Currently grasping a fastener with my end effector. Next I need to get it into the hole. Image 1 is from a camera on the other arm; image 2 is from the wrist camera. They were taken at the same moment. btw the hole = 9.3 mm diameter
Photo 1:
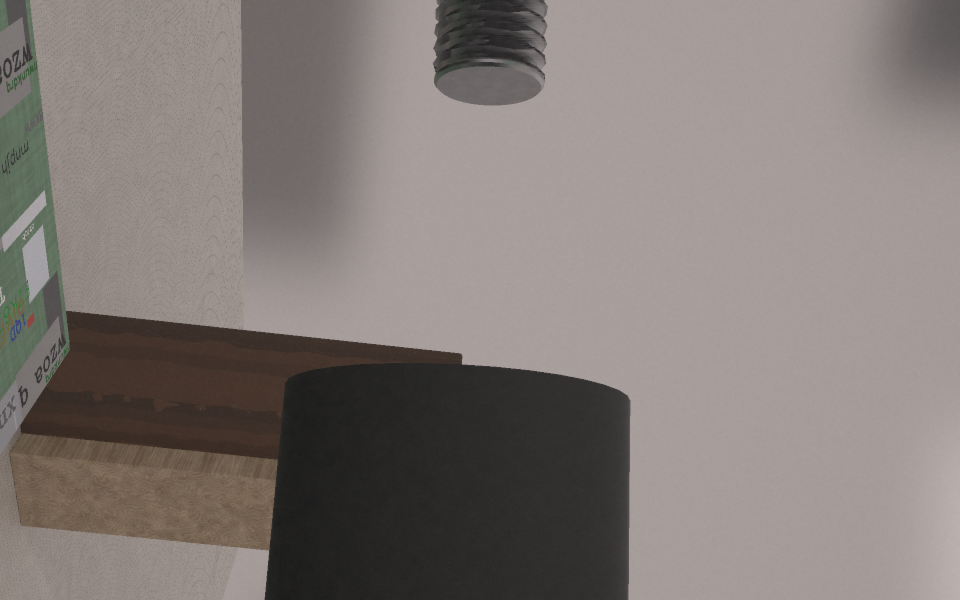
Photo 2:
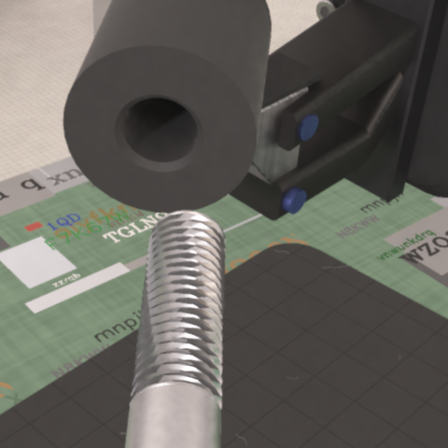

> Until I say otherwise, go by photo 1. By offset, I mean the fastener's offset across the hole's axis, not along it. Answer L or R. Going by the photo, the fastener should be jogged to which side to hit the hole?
L
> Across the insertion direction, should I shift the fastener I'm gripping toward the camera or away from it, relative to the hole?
I should shift it away from the camera.
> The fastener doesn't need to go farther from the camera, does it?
Yes, it does.
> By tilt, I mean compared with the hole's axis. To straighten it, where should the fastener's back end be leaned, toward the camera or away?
It should be leaned away from the camera.
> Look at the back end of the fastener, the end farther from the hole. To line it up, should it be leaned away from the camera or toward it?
Away
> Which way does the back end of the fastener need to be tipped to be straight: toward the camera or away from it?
The back end needs to be tipped away from the camera.
